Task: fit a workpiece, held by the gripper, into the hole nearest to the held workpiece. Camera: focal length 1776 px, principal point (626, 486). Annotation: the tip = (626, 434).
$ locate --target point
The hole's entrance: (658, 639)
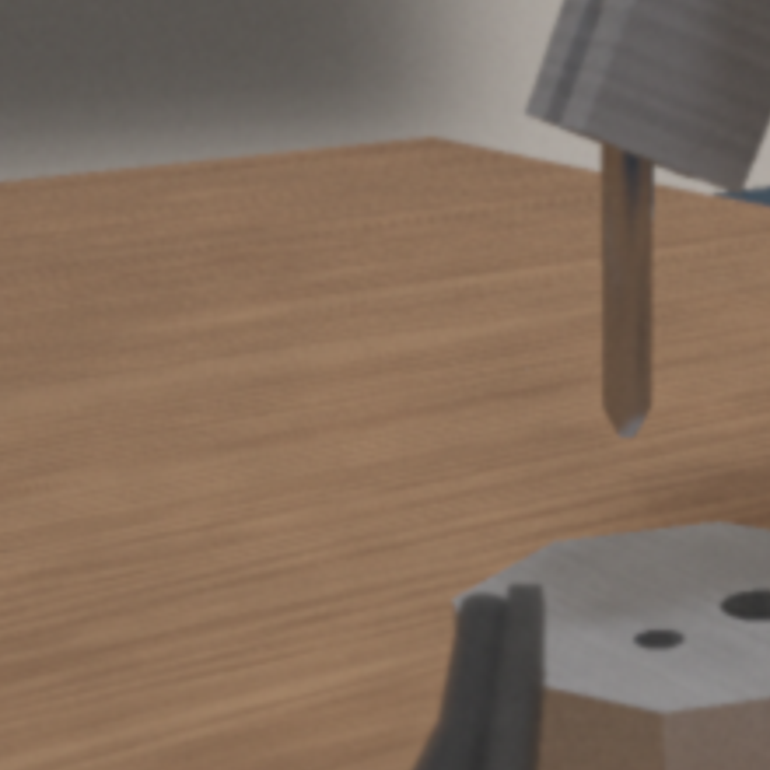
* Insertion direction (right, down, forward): [0.04, 0.95, 0.31]
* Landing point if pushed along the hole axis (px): (634, 639)
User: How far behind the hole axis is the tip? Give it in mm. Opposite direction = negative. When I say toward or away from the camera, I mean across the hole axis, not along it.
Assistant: 0
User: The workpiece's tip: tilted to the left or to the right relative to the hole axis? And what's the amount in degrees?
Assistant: Left, 2°
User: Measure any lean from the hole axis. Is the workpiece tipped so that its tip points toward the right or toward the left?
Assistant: Its tip points toward the left.
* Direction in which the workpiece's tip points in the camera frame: [0.00, 0.95, 0.30]
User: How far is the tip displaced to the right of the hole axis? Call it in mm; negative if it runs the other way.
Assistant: -3
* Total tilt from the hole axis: 2°
